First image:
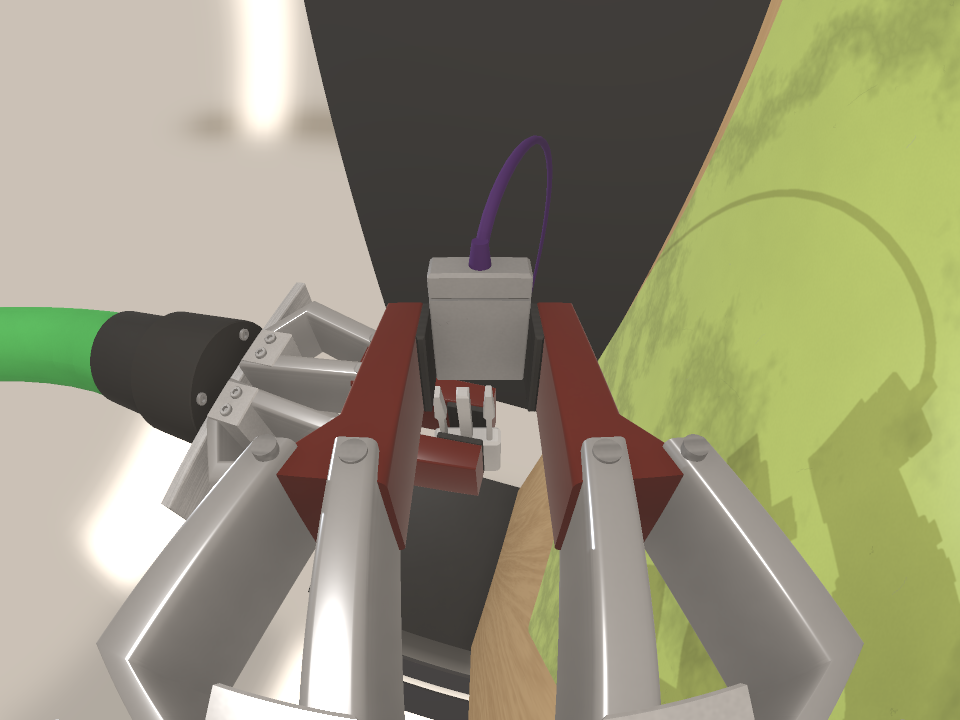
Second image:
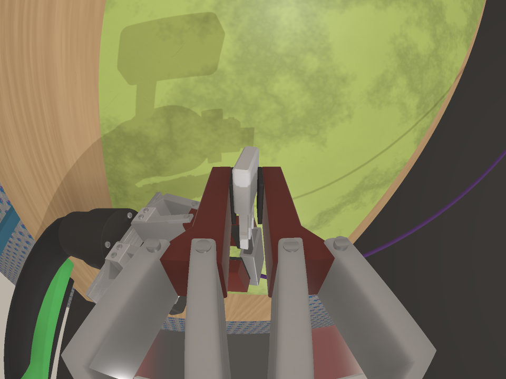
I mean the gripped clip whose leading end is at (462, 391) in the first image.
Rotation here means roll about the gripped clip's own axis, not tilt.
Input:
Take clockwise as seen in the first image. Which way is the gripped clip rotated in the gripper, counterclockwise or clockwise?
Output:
Counterclockwise
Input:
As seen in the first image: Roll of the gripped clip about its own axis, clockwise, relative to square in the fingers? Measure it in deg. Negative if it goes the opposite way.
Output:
-12
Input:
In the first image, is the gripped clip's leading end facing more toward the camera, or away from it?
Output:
Toward
